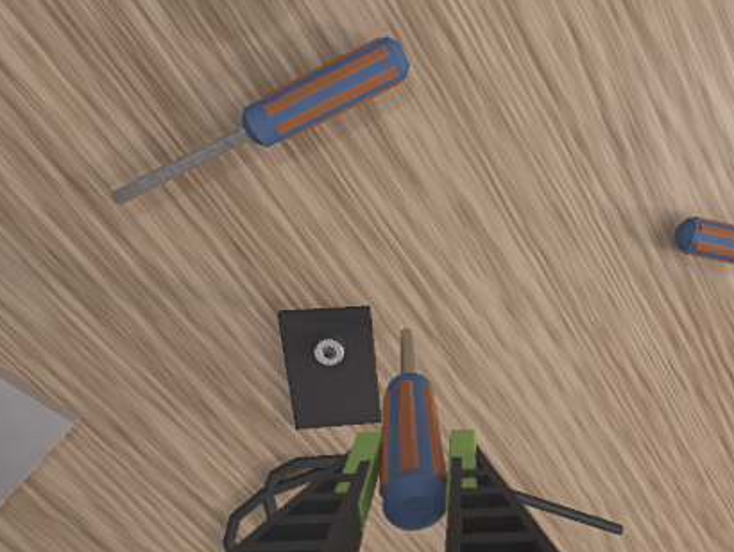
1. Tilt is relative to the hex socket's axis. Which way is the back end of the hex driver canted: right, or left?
It's canted right.
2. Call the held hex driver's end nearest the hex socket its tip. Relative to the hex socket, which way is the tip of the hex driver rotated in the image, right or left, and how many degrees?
Left, 2 degrees
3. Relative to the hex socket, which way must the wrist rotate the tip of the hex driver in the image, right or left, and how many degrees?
Right, 2 degrees
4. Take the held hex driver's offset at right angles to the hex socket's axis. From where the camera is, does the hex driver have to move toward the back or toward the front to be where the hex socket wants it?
back
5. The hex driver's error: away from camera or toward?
Toward the camera.
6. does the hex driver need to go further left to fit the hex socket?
yes
